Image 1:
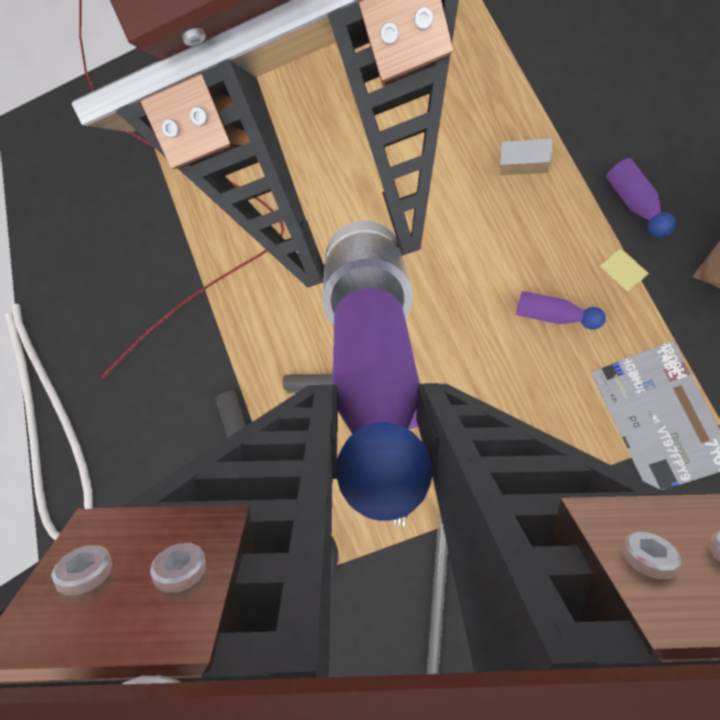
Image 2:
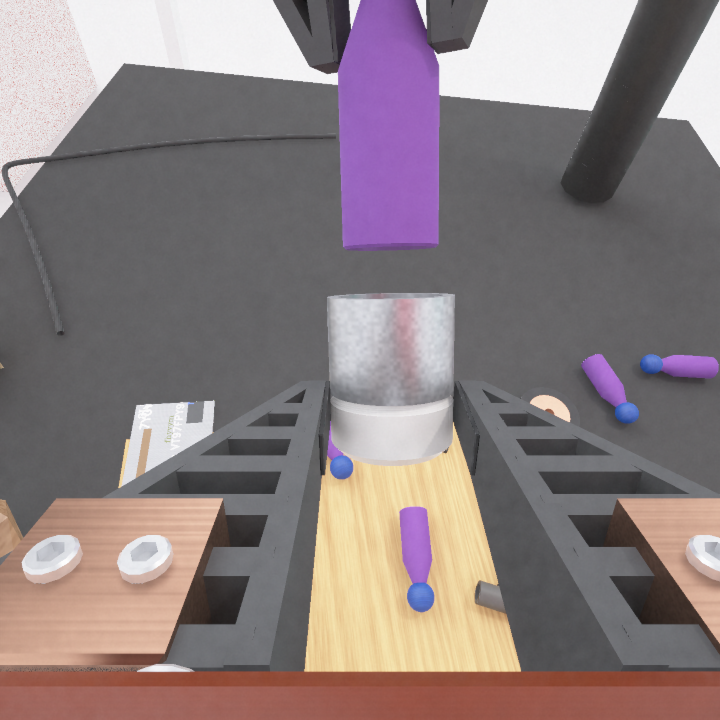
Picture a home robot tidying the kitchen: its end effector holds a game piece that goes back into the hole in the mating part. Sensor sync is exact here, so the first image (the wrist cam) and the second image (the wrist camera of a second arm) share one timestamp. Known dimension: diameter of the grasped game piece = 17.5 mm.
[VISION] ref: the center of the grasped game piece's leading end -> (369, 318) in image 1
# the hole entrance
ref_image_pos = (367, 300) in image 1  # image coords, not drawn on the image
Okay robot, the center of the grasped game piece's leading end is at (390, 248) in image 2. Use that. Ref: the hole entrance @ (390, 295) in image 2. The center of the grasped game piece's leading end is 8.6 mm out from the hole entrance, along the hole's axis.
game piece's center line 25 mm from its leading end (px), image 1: (375, 380)
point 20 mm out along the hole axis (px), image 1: (371, 342)
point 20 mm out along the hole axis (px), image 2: (389, 183)
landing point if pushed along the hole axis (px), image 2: (390, 295)
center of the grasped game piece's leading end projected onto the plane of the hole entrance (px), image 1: (367, 302)
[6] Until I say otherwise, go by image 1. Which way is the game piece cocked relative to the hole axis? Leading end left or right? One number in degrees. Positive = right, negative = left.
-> 0
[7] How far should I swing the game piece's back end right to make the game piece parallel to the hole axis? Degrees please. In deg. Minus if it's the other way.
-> 0
